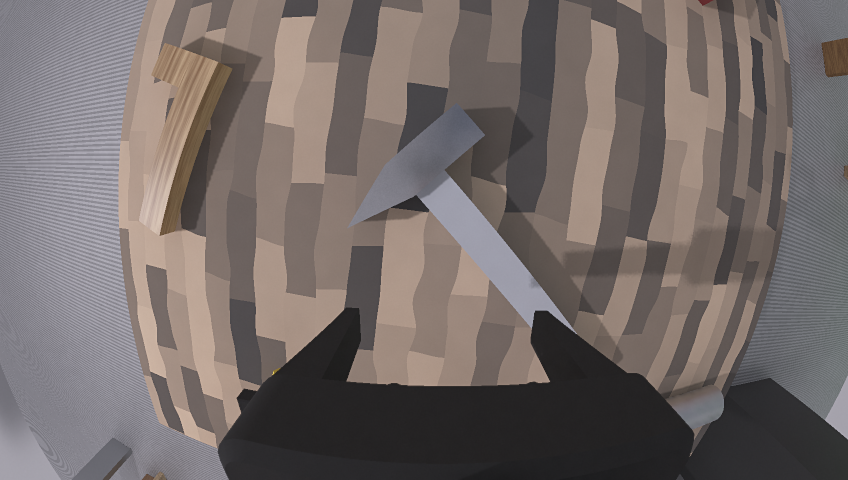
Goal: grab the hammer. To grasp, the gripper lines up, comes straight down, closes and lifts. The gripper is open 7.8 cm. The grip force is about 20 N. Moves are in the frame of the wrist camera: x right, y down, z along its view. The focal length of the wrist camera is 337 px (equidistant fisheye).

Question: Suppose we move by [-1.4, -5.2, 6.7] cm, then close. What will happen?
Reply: A finger hits the hammer on the way in.
